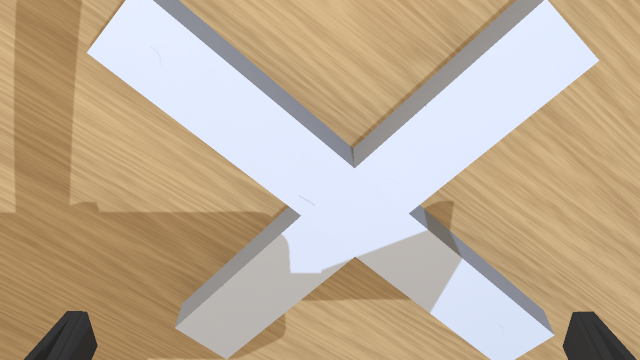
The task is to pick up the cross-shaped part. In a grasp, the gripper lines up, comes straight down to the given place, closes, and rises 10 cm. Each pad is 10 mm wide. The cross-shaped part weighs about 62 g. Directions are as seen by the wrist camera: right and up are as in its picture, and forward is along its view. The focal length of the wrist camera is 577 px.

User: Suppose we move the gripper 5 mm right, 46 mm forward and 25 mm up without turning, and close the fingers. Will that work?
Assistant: Yes.

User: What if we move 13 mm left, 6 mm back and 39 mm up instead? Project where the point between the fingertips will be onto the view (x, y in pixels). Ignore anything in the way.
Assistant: (263, 146)

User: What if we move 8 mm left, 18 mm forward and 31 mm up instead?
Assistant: (296, 183)

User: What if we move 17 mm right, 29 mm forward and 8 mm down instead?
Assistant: (391, 332)

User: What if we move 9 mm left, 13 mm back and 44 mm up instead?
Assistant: (281, 117)

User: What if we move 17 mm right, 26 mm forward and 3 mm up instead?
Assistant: (393, 289)
